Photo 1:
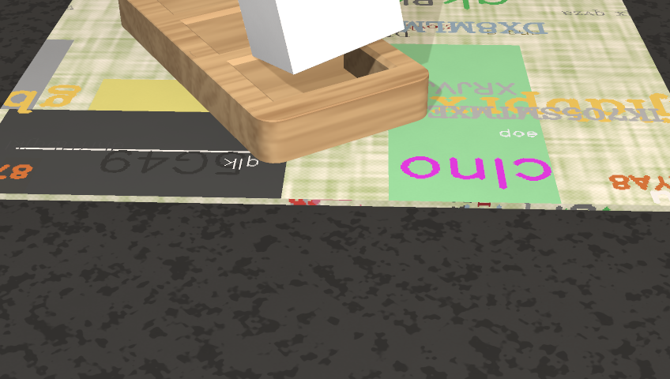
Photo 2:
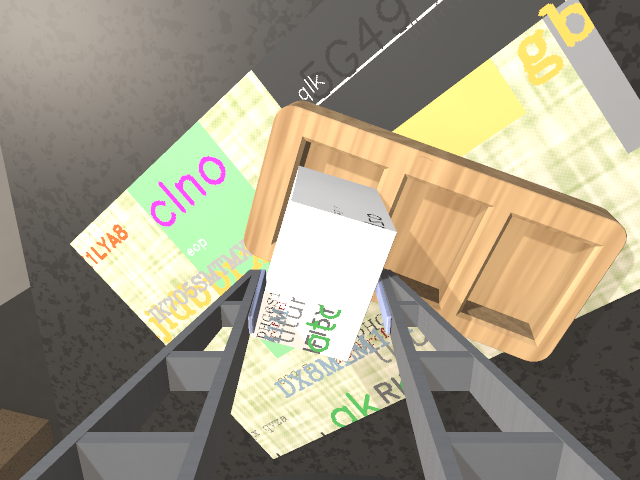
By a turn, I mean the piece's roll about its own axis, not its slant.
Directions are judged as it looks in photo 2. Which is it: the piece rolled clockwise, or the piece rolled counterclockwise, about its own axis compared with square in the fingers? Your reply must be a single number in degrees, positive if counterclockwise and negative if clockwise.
-17
